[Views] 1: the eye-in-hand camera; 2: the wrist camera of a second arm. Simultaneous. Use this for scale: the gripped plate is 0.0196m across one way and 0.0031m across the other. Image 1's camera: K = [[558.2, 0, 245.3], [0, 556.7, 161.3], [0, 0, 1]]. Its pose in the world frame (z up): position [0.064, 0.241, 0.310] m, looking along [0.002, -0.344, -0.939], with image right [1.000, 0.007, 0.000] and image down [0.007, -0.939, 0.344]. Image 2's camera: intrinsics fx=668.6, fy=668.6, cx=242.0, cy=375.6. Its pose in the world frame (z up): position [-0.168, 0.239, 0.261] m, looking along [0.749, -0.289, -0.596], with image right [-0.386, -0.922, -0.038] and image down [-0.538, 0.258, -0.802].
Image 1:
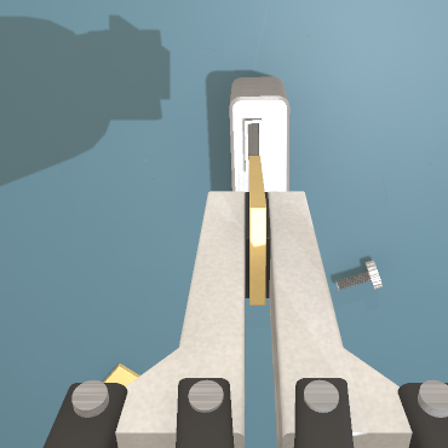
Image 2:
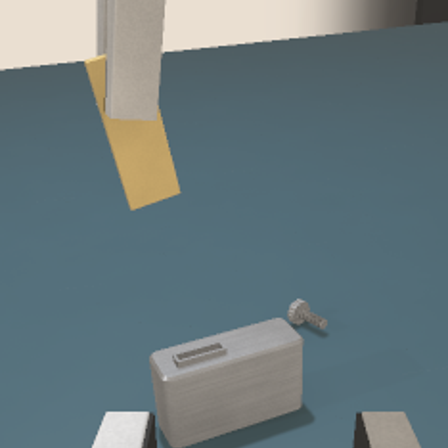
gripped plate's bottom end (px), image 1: x=254, y=189
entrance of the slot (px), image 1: x=253, y=147
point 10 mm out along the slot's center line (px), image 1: x=254, y=156
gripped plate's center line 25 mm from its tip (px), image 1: x=255, y=215
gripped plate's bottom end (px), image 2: x=155, y=200
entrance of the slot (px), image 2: x=199, y=351
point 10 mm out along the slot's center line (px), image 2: x=197, y=332
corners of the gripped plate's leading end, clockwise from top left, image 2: x=129, y=207, x=178, y=190, x=180, y=193, x=131, y=210
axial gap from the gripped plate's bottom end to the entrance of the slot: 72.4 mm
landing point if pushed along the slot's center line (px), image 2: x=174, y=359
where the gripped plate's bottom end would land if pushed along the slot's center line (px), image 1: x=251, y=119

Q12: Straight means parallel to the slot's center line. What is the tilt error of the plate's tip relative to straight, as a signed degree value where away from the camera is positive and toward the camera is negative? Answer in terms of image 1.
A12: +9°

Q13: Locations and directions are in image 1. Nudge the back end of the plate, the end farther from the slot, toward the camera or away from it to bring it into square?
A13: Away from it

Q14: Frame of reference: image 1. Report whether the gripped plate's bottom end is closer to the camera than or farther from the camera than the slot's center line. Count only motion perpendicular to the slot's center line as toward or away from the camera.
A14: closer

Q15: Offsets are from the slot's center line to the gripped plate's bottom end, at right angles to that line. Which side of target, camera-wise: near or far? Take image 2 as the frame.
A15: Near.
